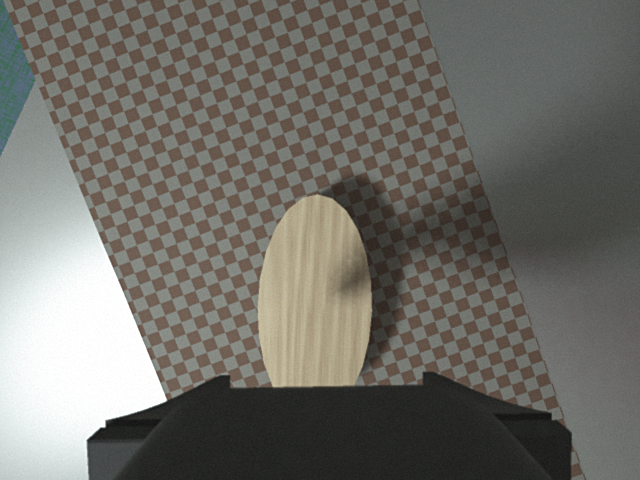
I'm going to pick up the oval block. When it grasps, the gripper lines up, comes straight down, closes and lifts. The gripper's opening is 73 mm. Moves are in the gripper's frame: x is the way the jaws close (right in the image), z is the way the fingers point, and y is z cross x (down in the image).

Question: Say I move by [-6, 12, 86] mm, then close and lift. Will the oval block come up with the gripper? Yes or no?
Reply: Yes
